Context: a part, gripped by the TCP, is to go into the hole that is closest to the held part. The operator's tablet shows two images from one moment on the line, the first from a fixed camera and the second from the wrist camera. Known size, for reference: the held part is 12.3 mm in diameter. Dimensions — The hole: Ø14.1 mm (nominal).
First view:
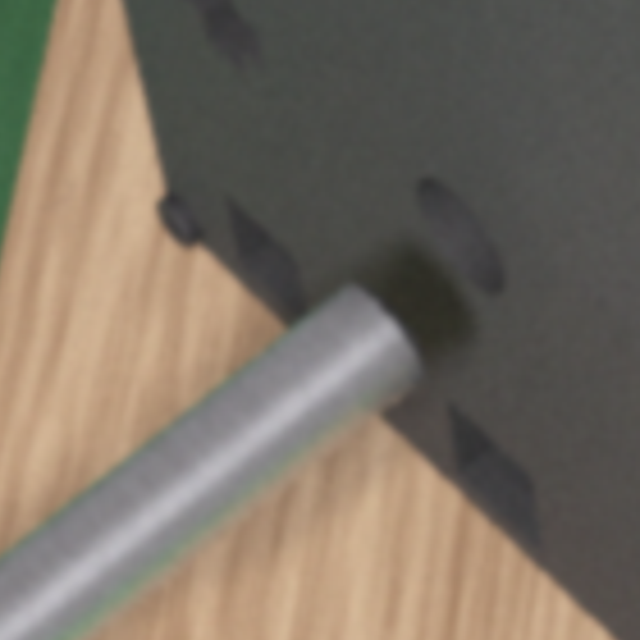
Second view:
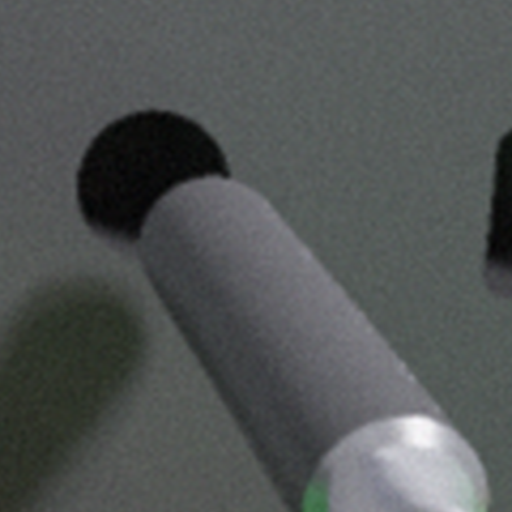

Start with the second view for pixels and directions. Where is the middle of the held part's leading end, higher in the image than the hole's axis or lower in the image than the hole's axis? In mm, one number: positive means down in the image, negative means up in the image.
2.7

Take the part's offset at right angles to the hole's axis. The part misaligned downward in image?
Yes

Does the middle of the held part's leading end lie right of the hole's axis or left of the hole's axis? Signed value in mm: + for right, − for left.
2.4

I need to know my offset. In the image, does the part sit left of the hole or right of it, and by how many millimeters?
Right of it, 2.4 mm

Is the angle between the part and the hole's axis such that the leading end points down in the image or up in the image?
Up

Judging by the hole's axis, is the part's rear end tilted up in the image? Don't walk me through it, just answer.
No
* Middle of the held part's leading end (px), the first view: (393, 325)
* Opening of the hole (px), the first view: (461, 236)
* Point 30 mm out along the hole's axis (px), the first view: (229, 398)
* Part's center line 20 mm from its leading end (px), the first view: (241, 445)
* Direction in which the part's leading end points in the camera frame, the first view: [0.73, -0.63, 0.26]
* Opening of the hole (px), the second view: (154, 186)
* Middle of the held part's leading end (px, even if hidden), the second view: (207, 242)
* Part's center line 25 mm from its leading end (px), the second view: (282, 344)
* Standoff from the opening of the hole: 11.2 mm
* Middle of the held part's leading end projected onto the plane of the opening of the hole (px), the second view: (177, 217)
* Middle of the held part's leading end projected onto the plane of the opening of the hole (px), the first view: (478, 266)
